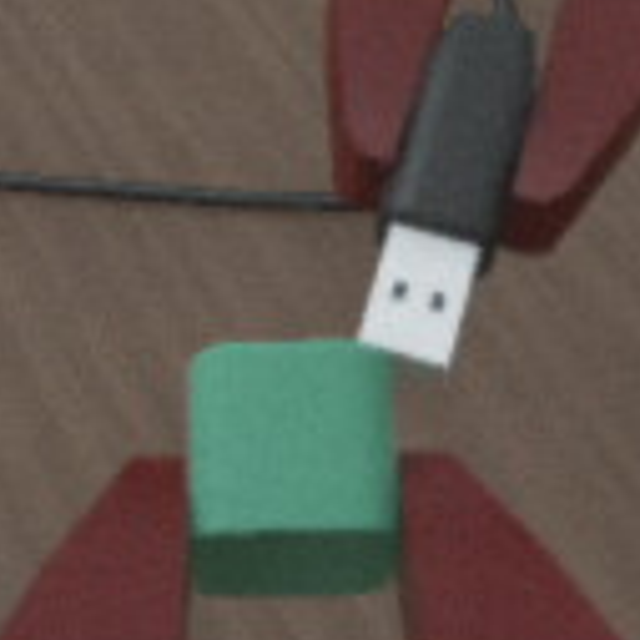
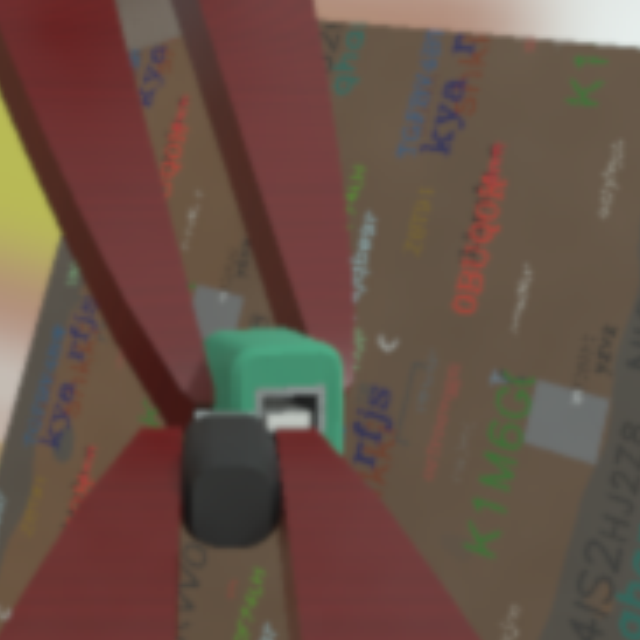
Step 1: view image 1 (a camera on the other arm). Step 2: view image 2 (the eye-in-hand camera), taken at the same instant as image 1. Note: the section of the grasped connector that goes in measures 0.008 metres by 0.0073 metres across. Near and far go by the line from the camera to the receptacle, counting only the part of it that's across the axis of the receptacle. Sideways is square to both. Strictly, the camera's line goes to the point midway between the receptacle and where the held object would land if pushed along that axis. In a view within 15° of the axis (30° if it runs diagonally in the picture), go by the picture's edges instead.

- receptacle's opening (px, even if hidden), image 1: (287, 381)
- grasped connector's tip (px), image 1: (399, 369)
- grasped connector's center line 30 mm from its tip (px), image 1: (479, 84)
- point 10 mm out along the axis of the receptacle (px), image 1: (284, 276)
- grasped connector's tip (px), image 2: (225, 438)
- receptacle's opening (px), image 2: (290, 422)
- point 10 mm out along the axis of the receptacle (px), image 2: (319, 438)
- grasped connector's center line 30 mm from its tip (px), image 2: (230, 494)
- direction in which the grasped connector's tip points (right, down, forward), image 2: [-0.02, 0.05, 1.00]
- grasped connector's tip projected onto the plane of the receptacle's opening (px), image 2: (222, 436)
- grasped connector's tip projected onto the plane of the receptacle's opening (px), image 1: (400, 384)
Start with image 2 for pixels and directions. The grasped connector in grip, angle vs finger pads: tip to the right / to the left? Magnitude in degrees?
0 degrees
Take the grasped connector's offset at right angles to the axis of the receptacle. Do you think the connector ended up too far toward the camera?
Yes
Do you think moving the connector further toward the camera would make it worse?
Yes
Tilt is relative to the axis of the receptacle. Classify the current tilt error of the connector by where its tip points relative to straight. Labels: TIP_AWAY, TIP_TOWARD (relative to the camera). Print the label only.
TIP_AWAY
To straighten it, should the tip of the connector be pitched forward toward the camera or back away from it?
The tip should be pitched forward toward the camera.
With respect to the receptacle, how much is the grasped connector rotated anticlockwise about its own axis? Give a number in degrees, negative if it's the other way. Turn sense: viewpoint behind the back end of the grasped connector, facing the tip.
0
